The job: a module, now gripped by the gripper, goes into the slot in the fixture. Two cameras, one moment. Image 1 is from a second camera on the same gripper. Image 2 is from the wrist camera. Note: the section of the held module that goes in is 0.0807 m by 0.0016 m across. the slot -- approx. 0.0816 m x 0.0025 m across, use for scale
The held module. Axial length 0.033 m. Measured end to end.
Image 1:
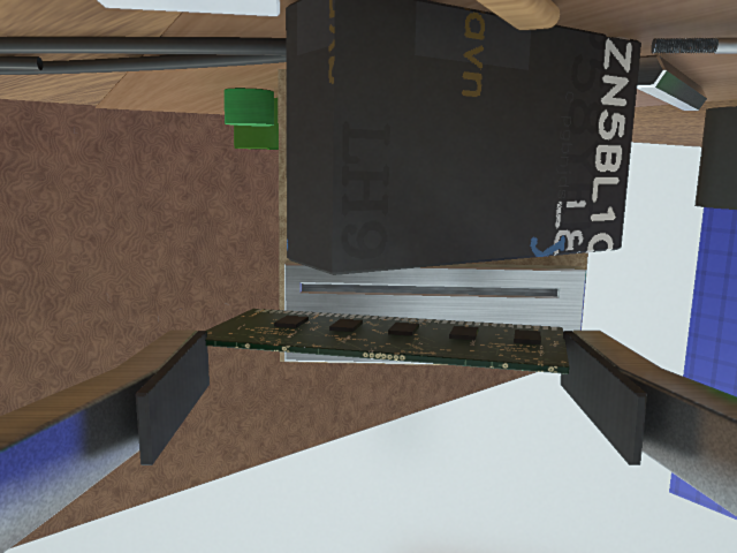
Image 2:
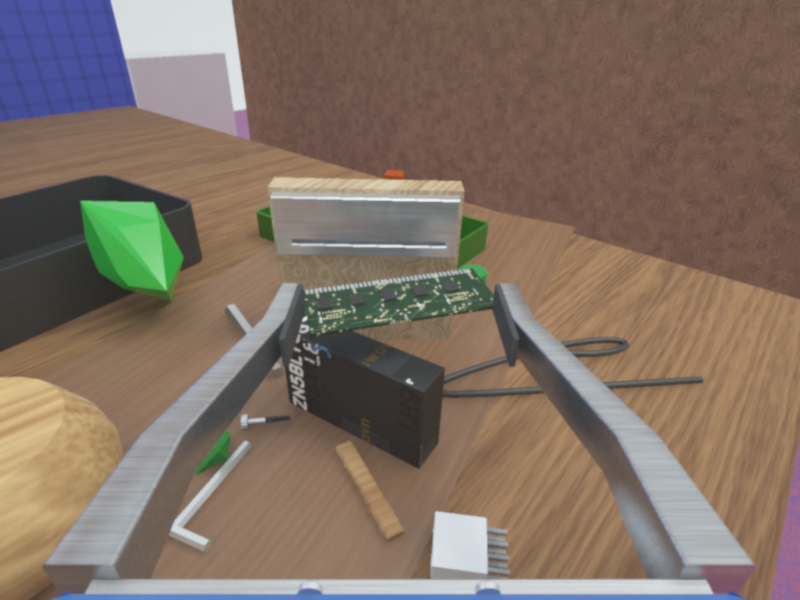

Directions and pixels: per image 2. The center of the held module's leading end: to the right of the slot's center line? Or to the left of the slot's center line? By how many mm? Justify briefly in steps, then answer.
Leading end at (390, 280), slot at (369, 243)
Gap along the axis ≈ 39.1 mm
Pushed straight in, it lands at (391, 244)
Its miss has a component of 22.4 px to the right
Scale that way ≈ 1.89 px/mm
Offset = 22.4 / 1.89 = 11.9 mm
So: 11.9 mm right
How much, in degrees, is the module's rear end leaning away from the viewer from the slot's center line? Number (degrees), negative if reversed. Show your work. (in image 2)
Leading end at (390, 280)
30 mm back along its center line: (408, 315)
If it were straight, that would be at (389, 315)
The difference has a component of 0.1 px away from the viewer
At about 2.04 px/mm, that's 0.1 / 2.04 = 0.0 mm
Its rear end leans asin(0.0 / 30) = 0° that way
So: 0
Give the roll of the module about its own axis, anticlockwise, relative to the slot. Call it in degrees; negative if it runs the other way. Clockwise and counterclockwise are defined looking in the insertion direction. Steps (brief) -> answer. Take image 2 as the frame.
Across its leading end, its midline runs from (306, 291) to (468, 269)
Matched to the slot, that would run from (306, 289) to (468, 271)
So it's rolled about 1° anticlockwise
So: 1
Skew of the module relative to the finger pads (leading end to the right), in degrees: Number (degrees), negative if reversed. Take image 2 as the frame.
-15
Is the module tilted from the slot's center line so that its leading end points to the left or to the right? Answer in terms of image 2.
left
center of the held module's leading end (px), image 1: (398, 319)
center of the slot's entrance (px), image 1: (429, 290)
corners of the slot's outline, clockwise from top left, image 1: (304, 284), (555, 289), (554, 296), (304, 291)
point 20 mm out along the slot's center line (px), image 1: (436, 304)
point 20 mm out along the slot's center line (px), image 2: (367, 260)
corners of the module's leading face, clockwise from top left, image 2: (306, 289), (468, 268), (468, 271), (306, 292)
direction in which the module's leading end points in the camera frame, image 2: [-0.25, -0.53, 0.81]
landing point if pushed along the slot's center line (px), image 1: (392, 289)
